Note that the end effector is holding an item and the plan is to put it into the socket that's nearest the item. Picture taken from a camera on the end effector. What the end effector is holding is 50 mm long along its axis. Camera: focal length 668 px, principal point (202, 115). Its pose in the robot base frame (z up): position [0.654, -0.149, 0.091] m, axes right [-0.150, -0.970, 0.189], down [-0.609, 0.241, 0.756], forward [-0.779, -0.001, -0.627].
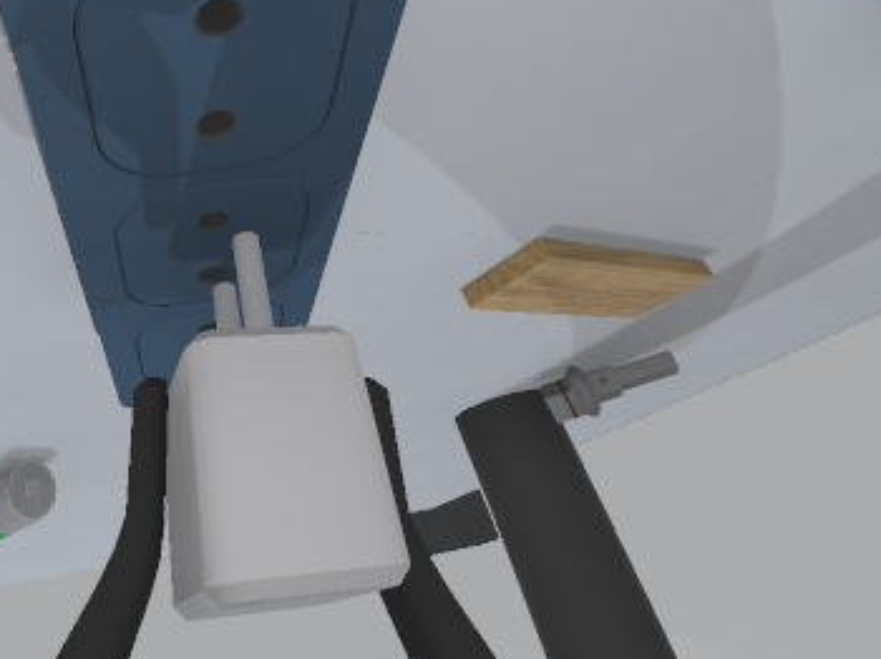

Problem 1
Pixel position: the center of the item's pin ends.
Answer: (233, 262)
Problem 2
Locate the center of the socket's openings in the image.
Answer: (213, 250)
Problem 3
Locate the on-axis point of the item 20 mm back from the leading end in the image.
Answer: (249, 375)
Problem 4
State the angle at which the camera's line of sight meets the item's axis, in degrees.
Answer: 64
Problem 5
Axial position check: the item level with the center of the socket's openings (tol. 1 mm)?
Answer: Yes
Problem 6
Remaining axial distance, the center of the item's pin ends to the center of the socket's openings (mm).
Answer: 1 mm
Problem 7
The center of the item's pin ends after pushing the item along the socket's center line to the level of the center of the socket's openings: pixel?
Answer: (232, 259)
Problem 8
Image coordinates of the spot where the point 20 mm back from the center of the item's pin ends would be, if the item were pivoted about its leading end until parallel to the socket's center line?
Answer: (260, 373)
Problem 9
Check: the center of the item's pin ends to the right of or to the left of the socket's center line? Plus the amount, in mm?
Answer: 3 mm right
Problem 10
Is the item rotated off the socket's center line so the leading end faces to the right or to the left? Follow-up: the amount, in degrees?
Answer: 5° right
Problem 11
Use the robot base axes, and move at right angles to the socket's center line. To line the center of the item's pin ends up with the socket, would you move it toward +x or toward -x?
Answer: +x
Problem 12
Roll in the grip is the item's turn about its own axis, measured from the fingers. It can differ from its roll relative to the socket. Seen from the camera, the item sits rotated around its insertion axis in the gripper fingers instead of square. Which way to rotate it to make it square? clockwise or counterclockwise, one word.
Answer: counterclockwise
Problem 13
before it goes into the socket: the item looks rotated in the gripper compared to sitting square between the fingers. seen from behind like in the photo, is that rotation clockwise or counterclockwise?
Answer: clockwise
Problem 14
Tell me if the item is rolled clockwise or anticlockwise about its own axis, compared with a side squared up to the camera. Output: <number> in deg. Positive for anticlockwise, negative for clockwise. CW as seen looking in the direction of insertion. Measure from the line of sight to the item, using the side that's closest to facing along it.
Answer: -15
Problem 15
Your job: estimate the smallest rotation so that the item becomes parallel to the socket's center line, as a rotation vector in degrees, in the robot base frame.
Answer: [5, 0, 0]
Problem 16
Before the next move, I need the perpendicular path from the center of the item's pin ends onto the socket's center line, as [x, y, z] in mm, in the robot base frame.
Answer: [5.4, 2.9, 0.0]
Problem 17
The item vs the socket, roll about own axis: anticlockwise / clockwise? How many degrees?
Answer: 9° clockwise
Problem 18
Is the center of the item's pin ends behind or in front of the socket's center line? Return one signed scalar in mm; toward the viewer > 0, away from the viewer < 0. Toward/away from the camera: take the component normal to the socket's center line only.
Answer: -5
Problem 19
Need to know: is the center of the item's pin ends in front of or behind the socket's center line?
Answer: Behind
